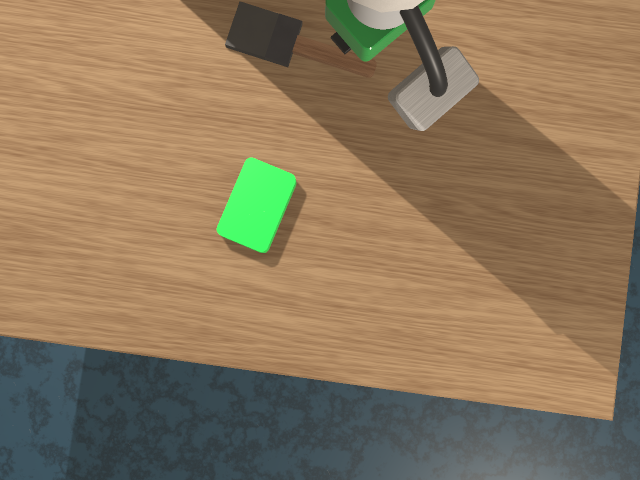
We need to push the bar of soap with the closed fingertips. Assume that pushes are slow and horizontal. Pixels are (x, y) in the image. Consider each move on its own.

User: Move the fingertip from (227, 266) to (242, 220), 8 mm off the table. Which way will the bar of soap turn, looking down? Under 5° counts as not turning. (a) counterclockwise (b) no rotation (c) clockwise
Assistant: c

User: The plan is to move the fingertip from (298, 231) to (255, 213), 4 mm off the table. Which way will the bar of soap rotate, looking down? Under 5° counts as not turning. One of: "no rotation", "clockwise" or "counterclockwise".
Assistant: clockwise

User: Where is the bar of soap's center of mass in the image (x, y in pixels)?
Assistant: (257, 205)

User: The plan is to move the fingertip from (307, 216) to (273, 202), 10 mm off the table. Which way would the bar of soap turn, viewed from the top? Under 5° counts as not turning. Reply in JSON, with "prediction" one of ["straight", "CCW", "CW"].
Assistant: {"prediction": "CCW"}

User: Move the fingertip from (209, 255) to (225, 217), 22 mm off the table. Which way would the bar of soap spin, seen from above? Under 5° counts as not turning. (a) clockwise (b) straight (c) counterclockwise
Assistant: a

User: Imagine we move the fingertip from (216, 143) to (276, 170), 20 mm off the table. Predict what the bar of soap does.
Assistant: It slides, and turns clockwise by about 30° (seen from above).

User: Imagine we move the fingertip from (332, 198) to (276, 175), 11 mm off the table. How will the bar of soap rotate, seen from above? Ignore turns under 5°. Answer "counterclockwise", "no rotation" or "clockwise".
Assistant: counterclockwise

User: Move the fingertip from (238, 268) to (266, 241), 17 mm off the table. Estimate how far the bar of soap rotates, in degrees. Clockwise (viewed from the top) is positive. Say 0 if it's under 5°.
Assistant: -16

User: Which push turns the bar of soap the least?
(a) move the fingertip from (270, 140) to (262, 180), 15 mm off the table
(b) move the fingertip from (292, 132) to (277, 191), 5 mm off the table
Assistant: (a)

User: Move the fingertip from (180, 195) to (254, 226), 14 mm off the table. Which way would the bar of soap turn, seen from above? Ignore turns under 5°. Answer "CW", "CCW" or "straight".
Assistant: CCW

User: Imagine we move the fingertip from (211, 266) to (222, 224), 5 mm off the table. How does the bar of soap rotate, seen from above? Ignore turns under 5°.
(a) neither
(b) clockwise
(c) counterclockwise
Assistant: b

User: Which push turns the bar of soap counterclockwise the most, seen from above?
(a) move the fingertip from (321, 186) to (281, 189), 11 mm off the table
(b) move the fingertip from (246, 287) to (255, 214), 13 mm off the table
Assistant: (a)
